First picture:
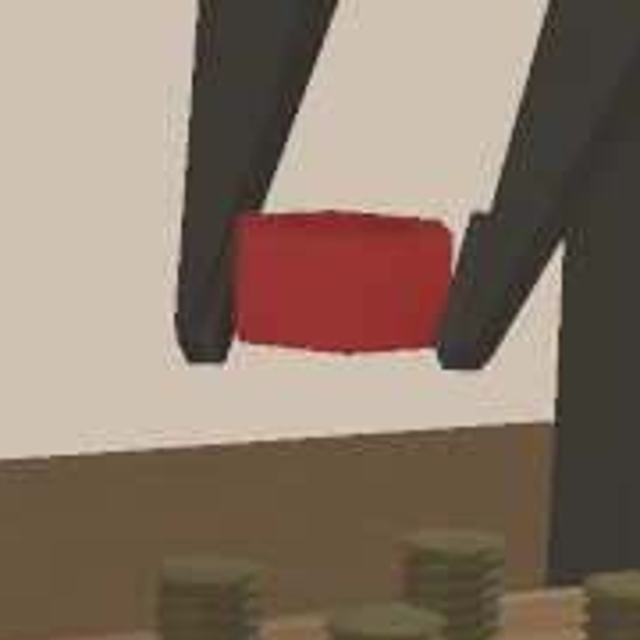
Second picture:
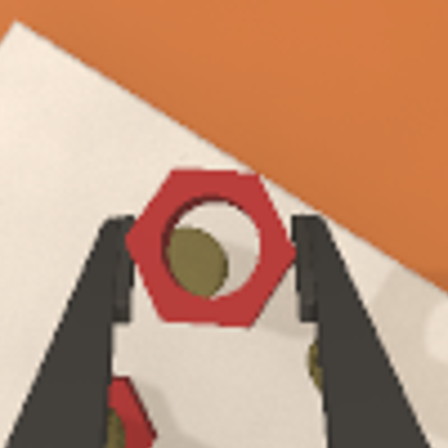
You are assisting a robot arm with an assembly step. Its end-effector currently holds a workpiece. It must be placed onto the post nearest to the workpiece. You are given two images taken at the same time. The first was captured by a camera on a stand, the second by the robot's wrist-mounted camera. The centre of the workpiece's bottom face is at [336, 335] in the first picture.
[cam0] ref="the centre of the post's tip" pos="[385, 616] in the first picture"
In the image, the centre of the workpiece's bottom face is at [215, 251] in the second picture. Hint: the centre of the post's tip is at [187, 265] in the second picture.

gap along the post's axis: 26.6 mm
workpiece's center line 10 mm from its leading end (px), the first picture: [342, 226]
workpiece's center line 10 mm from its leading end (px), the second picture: [209, 245]
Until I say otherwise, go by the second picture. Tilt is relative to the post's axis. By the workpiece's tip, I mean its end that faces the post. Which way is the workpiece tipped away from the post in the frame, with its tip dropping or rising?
dropping
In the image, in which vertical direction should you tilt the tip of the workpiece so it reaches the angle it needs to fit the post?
Up
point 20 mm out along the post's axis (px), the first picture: [392, 407]
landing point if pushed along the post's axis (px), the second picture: [220, 254]
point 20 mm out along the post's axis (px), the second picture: [180, 263]
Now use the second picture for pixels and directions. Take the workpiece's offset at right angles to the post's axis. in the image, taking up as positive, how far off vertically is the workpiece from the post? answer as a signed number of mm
+1.6 mm
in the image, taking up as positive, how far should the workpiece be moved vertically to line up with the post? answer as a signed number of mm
-1.6 mm
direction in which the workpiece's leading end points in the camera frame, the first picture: [-0.02, 0.94, 0.35]
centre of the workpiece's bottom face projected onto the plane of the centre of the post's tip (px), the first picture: [329, 614]
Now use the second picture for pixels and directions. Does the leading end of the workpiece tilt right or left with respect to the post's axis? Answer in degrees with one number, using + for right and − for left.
2.5
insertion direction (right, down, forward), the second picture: [0.03, 0.28, 0.96]
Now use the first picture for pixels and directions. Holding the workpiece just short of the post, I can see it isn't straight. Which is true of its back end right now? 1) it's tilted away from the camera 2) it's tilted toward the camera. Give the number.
2
